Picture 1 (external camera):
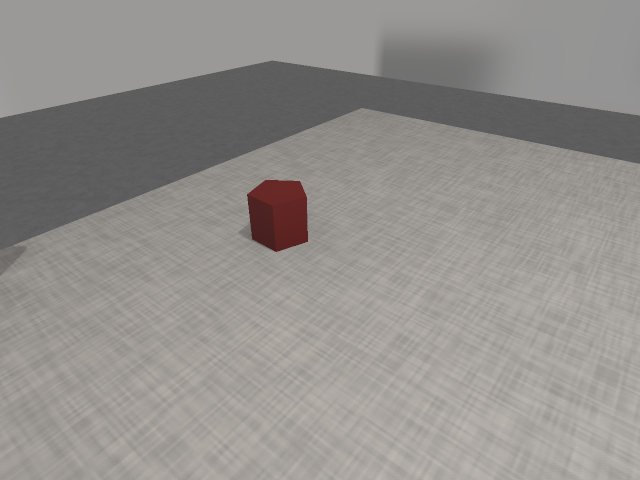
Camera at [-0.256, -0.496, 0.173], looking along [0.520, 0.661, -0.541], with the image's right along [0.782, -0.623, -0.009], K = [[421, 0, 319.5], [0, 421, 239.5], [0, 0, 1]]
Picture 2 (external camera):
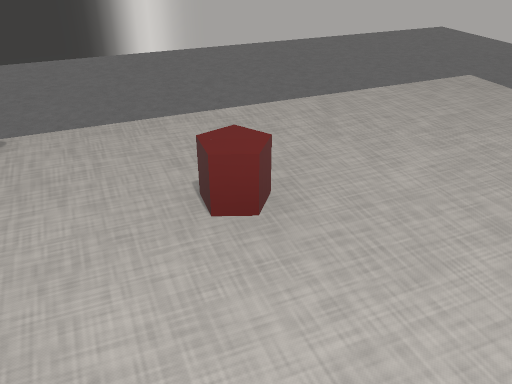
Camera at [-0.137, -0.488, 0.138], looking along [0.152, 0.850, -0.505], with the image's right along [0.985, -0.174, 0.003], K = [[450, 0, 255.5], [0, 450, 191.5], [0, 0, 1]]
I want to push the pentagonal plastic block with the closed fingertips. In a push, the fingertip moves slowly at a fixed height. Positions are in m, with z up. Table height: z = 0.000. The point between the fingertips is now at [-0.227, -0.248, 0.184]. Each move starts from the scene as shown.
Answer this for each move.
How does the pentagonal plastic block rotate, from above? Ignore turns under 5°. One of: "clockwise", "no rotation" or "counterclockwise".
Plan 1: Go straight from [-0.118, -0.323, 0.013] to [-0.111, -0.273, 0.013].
no rotation
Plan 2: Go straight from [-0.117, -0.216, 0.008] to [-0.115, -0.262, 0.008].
counterclockwise
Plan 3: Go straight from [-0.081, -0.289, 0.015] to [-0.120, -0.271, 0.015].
clockwise
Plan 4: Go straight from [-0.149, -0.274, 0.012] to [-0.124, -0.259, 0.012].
clockwise
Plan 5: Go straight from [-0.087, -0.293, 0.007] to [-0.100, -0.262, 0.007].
counterclockwise
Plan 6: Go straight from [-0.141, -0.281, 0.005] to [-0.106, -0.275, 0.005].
counterclockwise
